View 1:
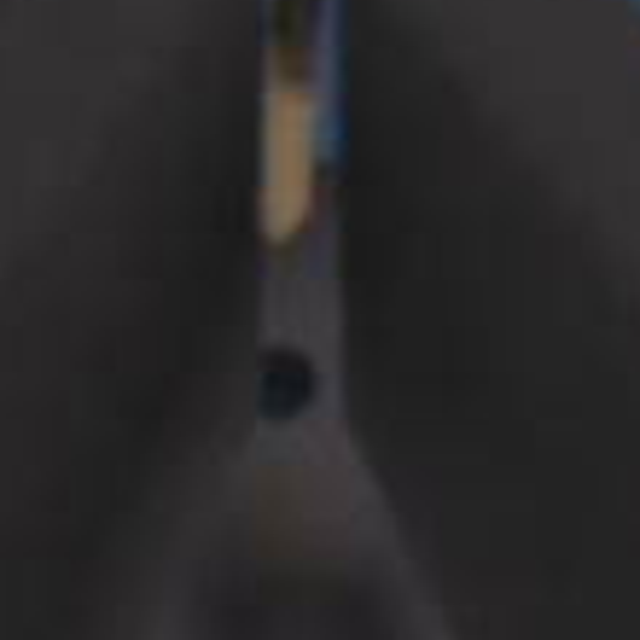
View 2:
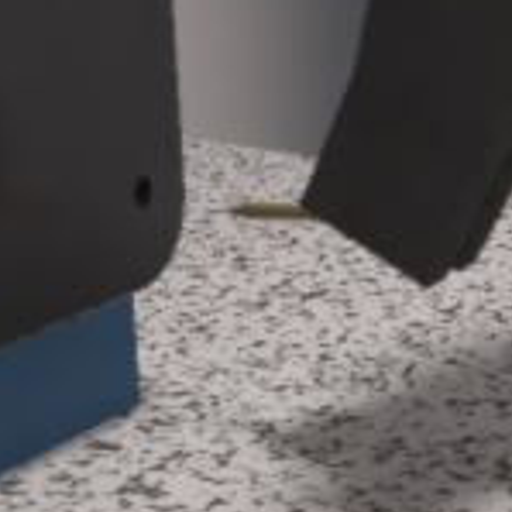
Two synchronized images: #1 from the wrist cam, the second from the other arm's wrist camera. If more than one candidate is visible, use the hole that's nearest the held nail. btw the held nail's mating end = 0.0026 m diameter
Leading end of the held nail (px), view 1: [277, 237]
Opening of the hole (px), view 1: [279, 382]
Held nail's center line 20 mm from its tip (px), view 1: [292, 59]
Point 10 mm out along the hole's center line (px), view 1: [278, 309]
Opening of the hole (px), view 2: [143, 192]
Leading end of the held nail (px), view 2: [226, 210]
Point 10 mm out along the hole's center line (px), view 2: [199, 194]
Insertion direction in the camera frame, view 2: [-0.87, -0.01, 0.49]
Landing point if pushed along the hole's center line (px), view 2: [144, 206]
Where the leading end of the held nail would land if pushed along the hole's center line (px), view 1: [279, 347]
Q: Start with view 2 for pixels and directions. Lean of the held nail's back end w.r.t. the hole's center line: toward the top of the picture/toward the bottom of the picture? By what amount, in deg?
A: Up, 1°
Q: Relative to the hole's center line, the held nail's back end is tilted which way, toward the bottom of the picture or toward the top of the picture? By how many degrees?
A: Up, 1°
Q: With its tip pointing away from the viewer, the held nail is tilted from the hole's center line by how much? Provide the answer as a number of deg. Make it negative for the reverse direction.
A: 3
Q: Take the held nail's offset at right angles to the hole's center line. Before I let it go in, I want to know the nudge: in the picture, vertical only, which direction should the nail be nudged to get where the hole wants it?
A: Up
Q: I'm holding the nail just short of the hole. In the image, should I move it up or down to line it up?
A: up
